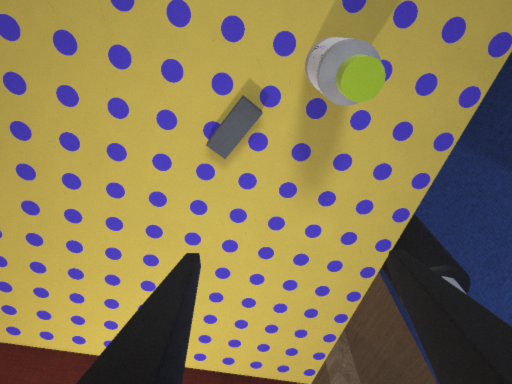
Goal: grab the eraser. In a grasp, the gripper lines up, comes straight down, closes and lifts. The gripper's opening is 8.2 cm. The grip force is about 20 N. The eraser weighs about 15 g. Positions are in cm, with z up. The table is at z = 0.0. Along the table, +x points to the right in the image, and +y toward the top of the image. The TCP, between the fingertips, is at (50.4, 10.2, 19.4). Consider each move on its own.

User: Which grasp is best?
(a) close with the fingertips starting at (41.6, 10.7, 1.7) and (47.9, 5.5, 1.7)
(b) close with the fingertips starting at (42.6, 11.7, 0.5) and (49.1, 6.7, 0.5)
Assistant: (b)

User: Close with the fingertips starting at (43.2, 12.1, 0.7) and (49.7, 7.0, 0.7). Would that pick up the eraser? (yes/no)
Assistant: yes

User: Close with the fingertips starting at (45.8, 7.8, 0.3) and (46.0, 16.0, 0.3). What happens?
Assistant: A finger hits the eraser on the way in.
